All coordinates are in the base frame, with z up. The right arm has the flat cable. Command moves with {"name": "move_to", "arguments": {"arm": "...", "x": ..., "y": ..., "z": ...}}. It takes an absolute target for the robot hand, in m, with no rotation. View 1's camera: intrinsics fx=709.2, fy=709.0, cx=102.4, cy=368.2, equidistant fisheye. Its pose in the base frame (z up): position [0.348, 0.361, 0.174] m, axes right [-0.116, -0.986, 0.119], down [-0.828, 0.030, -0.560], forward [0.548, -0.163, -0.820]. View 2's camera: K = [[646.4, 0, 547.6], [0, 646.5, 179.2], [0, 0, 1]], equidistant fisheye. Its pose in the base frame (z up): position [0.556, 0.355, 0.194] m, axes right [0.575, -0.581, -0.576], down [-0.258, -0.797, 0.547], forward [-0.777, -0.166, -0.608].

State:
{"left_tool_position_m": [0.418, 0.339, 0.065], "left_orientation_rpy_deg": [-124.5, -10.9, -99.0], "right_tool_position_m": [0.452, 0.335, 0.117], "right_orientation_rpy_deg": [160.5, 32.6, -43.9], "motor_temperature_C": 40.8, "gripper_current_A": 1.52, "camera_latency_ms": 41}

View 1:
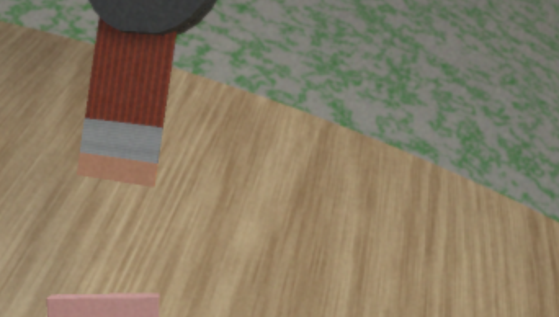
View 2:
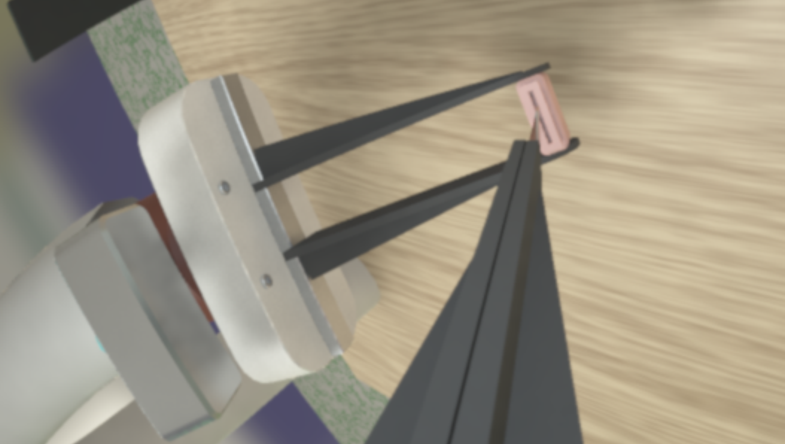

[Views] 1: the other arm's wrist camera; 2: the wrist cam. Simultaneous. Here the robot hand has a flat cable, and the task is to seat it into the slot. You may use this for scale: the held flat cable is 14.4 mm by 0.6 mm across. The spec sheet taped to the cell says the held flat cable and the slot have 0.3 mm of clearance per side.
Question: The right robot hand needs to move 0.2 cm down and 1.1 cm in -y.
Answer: {"name": "move_to", "arguments": {"arm": "right", "x": 0.452, "y": 0.324, "z": 0.115}}
